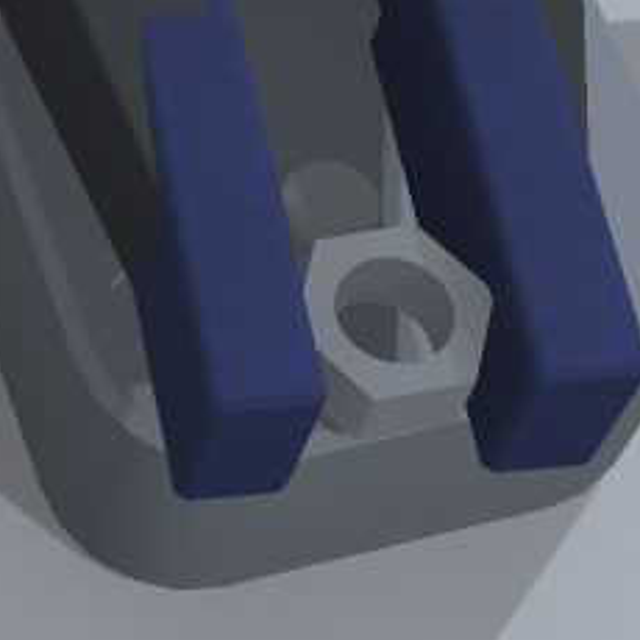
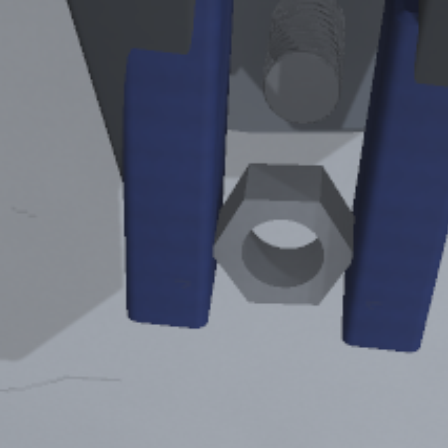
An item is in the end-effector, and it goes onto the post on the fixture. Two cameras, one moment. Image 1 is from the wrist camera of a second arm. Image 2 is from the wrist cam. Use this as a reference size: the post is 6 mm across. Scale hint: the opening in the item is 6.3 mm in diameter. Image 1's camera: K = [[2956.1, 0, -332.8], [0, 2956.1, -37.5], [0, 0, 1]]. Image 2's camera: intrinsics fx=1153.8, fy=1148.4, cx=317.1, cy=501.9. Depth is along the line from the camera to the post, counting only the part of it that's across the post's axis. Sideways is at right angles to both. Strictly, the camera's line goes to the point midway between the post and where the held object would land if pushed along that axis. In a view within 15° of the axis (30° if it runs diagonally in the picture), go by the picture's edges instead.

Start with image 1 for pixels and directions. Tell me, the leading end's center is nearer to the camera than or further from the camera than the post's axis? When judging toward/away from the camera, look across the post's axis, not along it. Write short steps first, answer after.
Image 1: leading end at (375, 354), post at (331, 202)
Image 2: leading end at (286, 215), post at (301, 90)
Let g be the gap along the axis, d the offset away from image 1's camera, and s the offset to the right in image 1
s ≈ 5.3 mm
In image 1 it looks -6.8 mm out along the axis: 0.52 g + 0.85 d - 0.03 s = -6.8
In image 2 it looks 9.5 mm out along the axis: 0.51 g - 0.73 d + 0.46 s = 9.5
Solving: g = 1.4 mm, d = -8.7 mm
So: nearer
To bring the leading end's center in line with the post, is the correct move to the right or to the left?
left
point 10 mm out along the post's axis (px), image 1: (367, 112)
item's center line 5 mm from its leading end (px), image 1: (394, 311)
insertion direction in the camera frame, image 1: [0.00, 0.55, 0.83]
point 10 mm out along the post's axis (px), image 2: (293, 168)
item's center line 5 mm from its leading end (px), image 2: (282, 253)
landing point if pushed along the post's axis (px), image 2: (288, 205)
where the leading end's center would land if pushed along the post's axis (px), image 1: (370, 365)
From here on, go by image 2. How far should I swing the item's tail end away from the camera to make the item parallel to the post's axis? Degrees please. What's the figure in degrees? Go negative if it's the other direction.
1
